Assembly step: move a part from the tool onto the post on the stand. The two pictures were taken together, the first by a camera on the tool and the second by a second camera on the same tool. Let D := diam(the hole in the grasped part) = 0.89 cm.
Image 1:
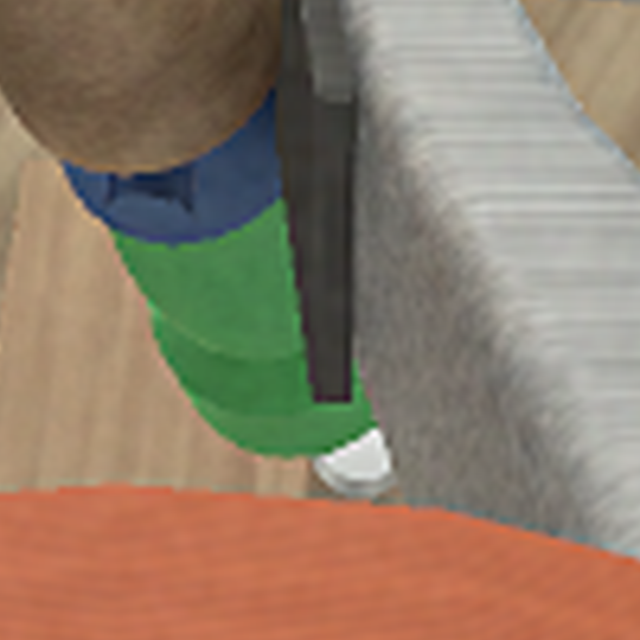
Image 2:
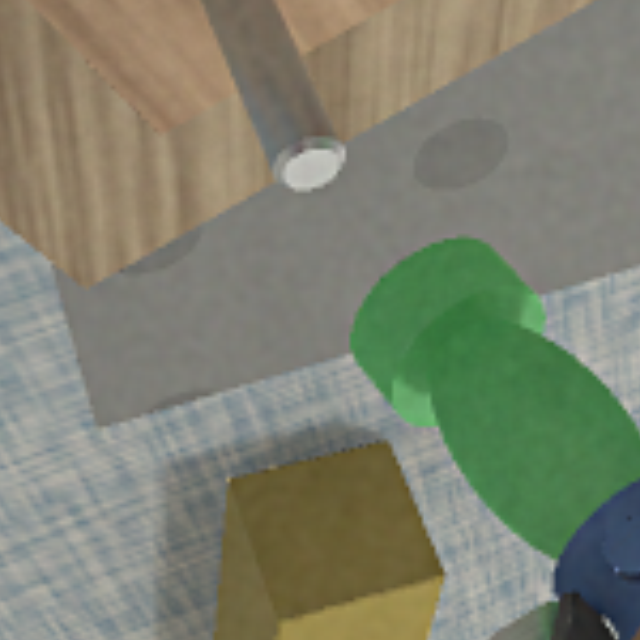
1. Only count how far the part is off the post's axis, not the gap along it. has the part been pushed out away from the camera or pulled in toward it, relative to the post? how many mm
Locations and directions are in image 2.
pulled in toward the camera, 2.3 mm
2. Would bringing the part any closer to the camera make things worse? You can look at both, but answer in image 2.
Yes
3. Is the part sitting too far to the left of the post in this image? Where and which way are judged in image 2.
No
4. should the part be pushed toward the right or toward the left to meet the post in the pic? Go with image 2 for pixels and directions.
toward the left
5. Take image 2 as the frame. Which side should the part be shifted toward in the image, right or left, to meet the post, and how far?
Left, 5.0 mm
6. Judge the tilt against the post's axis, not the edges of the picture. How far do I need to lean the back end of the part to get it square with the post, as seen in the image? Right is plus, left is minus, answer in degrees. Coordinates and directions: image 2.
-13°
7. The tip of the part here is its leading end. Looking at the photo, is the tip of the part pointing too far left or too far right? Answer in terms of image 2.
It's pointing too far left.
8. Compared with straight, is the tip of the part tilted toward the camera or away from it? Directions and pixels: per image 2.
The tip is tilted 2° away from the camera.
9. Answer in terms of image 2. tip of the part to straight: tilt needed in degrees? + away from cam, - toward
-2°
